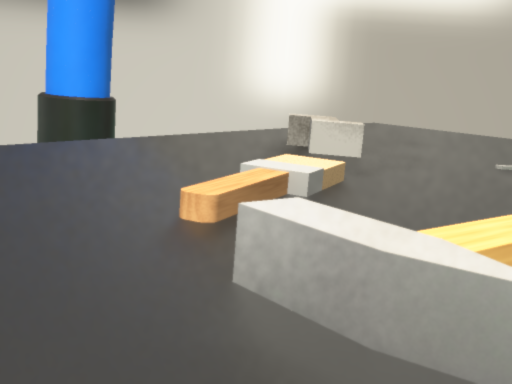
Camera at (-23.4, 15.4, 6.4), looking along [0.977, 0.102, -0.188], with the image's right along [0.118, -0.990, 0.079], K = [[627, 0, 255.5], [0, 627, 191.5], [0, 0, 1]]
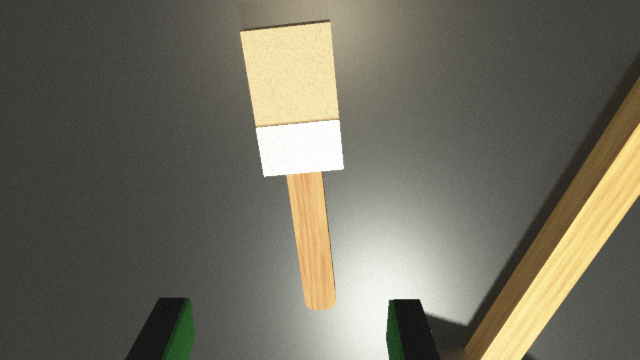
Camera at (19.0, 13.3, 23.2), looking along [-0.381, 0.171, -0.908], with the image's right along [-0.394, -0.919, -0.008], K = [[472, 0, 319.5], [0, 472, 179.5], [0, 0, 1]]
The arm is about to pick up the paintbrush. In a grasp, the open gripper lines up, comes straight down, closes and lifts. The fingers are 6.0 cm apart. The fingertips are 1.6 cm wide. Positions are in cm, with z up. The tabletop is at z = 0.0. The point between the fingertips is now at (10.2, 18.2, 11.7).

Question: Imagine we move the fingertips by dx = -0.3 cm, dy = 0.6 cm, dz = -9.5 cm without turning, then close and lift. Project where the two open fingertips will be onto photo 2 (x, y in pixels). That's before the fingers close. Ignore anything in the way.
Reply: (233, 195) and (354, 196)

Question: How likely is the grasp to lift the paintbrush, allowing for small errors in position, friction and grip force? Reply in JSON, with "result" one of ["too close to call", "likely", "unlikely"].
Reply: {"result": "unlikely"}
